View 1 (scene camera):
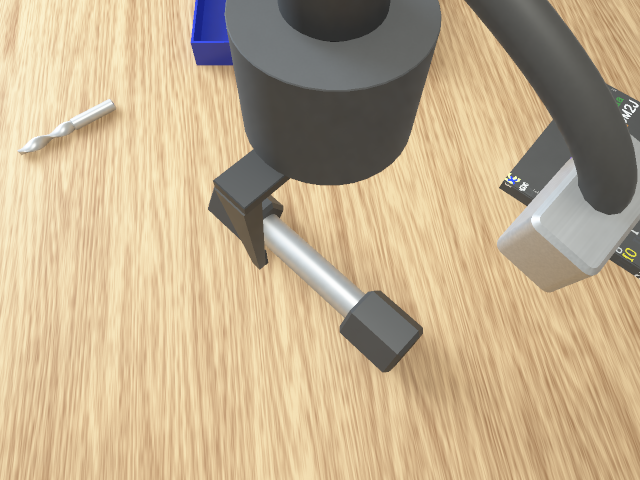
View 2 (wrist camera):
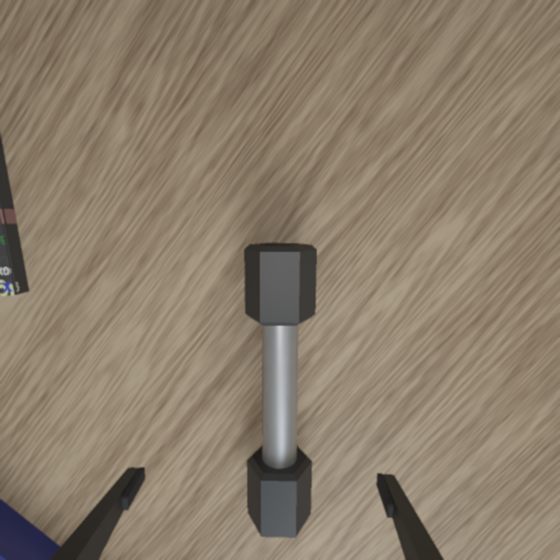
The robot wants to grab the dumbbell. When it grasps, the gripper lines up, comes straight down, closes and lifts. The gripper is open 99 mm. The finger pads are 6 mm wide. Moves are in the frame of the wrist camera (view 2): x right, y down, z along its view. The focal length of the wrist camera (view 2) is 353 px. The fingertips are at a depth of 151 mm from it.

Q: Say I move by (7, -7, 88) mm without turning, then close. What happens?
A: It's held firmly, and lifts cleanly.
